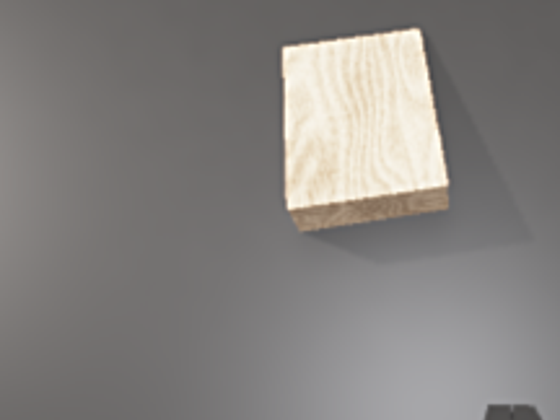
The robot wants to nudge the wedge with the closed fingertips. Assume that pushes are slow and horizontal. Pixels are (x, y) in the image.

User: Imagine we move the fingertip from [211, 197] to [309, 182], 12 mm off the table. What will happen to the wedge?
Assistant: It slides, and turns counterclockwise by about 10° (seen from above).
